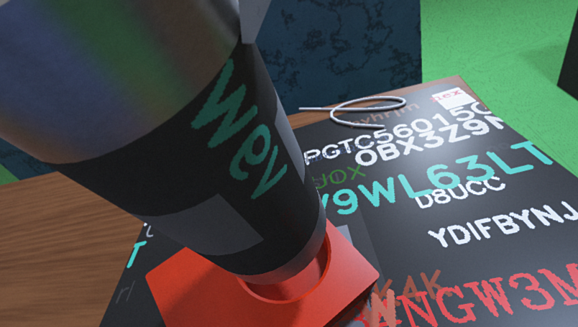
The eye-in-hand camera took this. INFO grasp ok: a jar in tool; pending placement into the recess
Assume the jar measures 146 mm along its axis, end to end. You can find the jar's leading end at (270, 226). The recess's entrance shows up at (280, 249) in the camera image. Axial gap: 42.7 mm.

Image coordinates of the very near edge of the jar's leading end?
(288, 276)
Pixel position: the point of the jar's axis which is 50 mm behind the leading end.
(230, 178)
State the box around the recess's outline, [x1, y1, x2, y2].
[234, 207, 328, 300]
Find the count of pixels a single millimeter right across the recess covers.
1.5
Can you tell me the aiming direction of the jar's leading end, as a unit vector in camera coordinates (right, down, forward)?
[0.31, 0.53, 0.79]
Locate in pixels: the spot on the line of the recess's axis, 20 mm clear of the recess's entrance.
(276, 238)
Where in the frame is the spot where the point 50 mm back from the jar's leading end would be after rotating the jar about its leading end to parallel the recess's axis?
(251, 175)
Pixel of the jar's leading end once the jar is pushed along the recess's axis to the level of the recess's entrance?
(280, 252)
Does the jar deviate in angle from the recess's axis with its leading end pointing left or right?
right
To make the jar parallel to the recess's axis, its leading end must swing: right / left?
left
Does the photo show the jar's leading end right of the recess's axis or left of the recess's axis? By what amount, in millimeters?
left, 0.7 mm
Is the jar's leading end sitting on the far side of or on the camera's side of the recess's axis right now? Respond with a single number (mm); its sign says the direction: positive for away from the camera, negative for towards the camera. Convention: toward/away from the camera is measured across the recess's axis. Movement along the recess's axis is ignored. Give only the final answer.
-1.7
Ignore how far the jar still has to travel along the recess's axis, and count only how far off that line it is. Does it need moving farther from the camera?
Yes.
